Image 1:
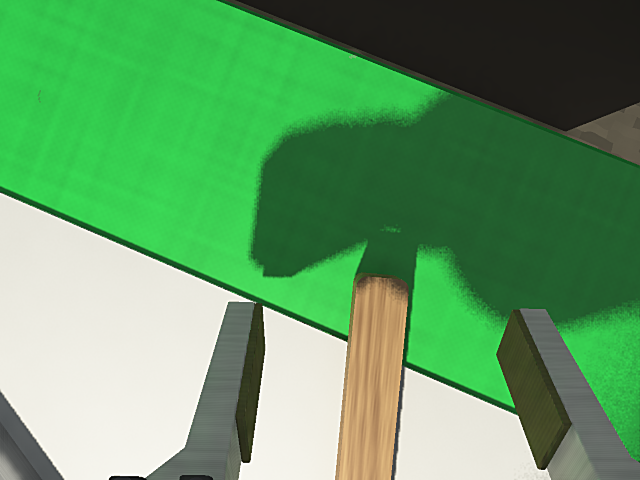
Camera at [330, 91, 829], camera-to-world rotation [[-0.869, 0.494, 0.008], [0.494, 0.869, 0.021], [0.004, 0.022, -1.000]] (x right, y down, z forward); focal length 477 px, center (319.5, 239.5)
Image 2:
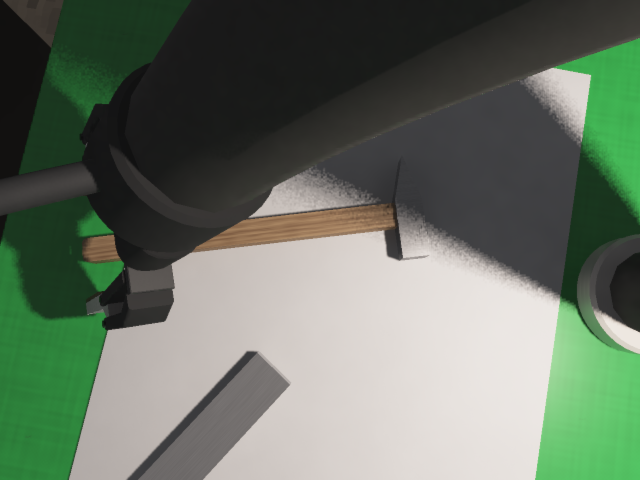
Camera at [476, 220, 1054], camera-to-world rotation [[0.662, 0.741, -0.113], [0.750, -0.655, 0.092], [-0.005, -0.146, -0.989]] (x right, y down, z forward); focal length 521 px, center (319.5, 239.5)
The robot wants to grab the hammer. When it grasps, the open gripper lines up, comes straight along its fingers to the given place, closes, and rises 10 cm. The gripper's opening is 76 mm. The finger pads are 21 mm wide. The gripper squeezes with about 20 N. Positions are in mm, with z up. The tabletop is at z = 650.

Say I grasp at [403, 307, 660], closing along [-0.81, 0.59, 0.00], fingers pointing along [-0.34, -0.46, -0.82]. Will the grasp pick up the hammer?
No
